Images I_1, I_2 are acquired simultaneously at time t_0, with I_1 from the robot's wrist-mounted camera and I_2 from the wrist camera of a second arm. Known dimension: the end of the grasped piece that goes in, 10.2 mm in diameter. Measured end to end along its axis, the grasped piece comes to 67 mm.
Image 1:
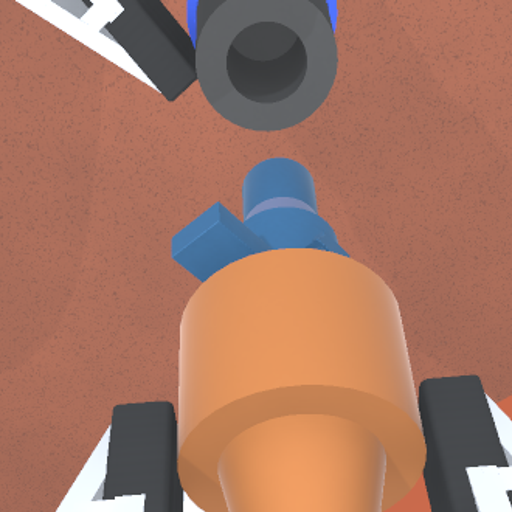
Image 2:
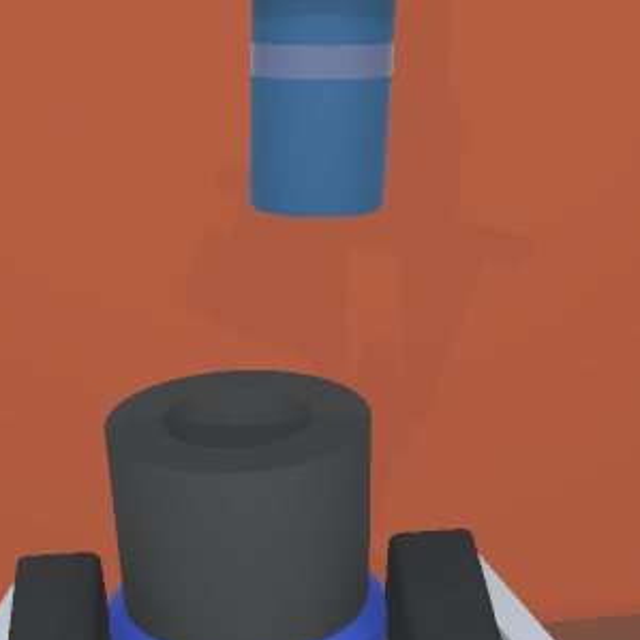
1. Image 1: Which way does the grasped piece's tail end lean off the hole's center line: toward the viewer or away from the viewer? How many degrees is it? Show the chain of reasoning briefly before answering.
Leading end at (278, 187)
50 mm back along its center line: (302, 473)
If it were straight, that would be at (303, 447)
The difference has a component of 27.3 px away from the viewer
At about 6.33 px/mm, that's 27.3 / 6.33 = 4.3 mm
Its tail end leans asin(4.3 / 50) = 5° that way, so its leading end points toward the viewer
So: 5 deg away
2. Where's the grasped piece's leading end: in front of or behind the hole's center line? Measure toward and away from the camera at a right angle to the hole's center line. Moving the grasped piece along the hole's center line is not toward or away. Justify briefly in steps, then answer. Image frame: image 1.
Image 1: leading end at (278, 187), hole at (266, 63)
Image 2: leading end at (316, 206), hole at (237, 416)
Let g be the gap along the axis, d the offset away from image 1's camera, and s the offset to the right in image 1
s ≈ -0.1 mm
In image 1 it looks 16.0 mm out along the axis: 0.4 g + 0.92 d = 16.0
In image 2 it looks 15.4 mm out along the axis: 0.93 g + 0.31 d + 0.21 s = 15.4
Solving: g = 12.6 mm, d = 11.9 mm
So: Behind
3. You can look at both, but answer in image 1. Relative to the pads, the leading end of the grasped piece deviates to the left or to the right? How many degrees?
0 deg
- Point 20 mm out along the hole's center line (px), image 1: (273, 134)
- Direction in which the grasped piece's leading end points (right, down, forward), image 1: [-0.05, -0.80, 0.60]
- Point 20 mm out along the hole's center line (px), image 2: (222, 133)
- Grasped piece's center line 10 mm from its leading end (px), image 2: (321, 61)
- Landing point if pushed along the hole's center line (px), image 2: (318, 367)
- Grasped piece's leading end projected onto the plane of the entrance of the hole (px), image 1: (273, 142)
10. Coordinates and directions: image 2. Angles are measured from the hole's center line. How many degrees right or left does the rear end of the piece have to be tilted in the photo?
3° left.
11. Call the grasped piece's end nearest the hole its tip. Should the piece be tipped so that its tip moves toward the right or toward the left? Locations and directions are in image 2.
Its tip should move toward the right.
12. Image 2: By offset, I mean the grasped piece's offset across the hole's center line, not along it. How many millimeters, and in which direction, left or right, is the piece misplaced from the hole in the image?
6.5 mm, right
